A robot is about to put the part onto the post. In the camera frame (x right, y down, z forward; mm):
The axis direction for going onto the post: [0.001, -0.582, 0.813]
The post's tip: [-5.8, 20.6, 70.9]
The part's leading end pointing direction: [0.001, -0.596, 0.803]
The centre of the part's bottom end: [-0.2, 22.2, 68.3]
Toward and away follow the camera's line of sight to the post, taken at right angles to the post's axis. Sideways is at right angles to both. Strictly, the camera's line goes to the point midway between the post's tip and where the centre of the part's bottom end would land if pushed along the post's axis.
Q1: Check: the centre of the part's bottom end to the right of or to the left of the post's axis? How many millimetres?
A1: 5.6 mm right
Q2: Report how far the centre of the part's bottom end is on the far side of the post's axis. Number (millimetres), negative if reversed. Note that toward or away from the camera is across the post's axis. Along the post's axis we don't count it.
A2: -0.5
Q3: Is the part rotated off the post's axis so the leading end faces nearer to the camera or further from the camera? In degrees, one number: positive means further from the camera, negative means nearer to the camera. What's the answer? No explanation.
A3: -1
